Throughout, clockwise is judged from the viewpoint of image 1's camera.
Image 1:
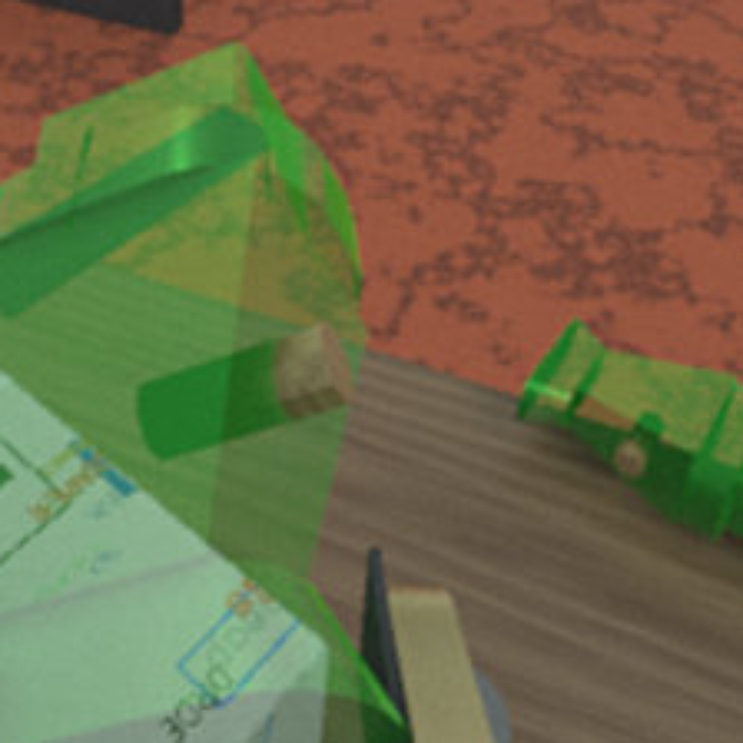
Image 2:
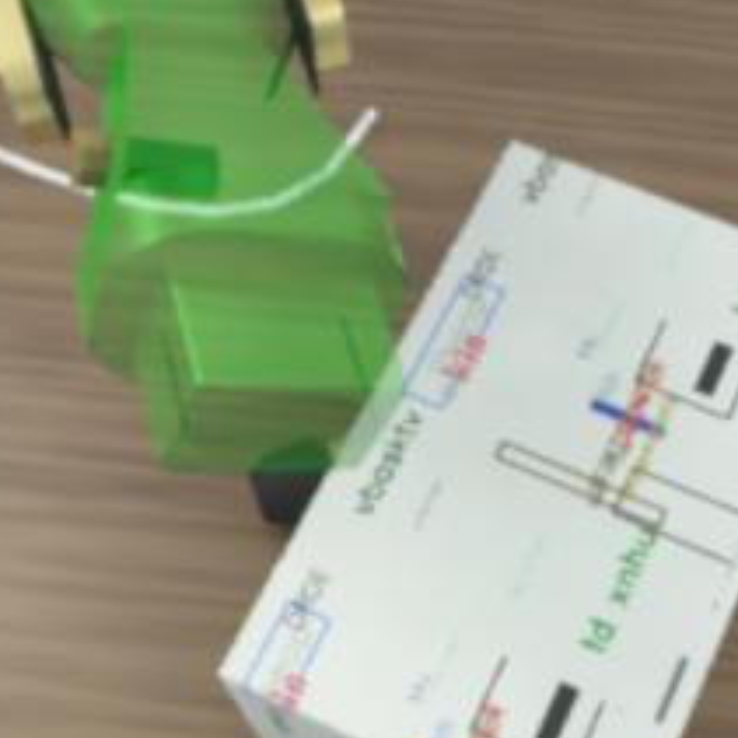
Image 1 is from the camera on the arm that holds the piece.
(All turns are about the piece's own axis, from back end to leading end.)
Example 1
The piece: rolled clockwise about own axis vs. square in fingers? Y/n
no
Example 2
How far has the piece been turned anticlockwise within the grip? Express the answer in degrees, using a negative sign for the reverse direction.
27
